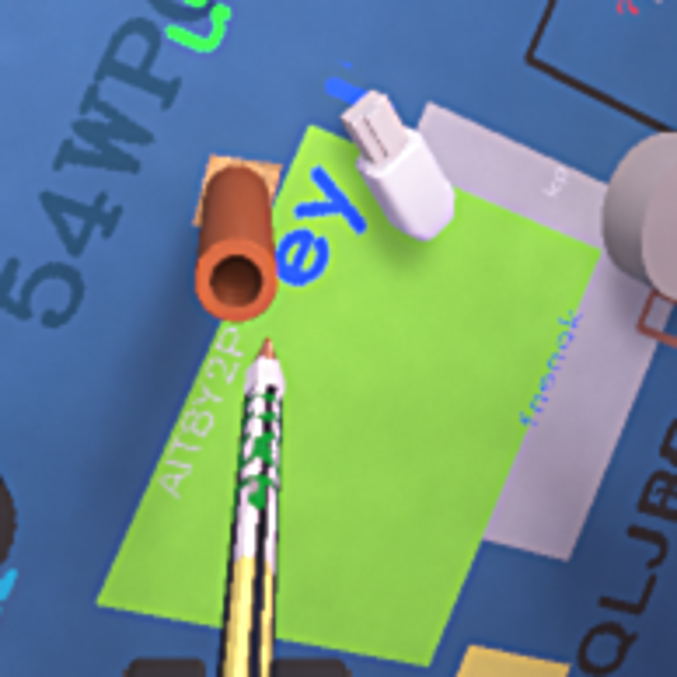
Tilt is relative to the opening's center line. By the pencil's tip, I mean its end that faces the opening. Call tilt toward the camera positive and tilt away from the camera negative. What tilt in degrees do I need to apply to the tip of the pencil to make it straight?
-4°
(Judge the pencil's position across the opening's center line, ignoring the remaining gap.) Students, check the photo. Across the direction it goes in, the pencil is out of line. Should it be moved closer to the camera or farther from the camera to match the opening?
Closer
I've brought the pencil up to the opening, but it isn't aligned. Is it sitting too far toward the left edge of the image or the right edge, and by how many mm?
The right edge, 5.8 mm
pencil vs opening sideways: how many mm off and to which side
5.8 mm, right
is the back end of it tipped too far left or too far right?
left
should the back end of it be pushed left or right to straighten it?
right
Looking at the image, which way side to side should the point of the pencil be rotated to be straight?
Left
